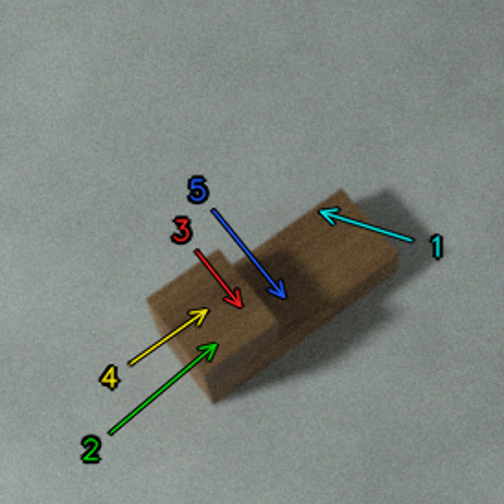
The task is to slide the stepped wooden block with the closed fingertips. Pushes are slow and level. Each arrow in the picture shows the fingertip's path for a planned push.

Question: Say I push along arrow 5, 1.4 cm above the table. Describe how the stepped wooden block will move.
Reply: It slides, and turns clockwise by about 30° (seen from above).
